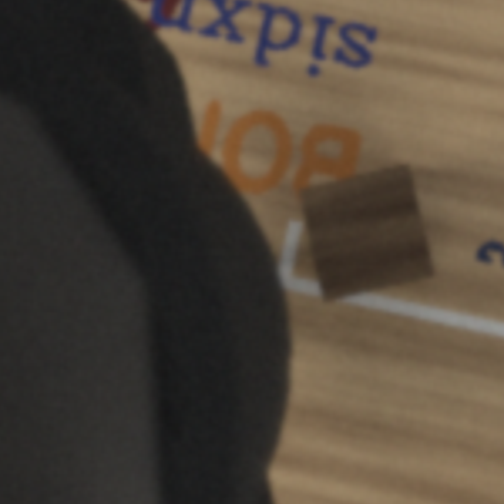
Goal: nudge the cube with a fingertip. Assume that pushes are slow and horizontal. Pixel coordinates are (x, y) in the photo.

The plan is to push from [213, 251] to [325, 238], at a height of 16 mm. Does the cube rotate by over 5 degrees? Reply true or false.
false
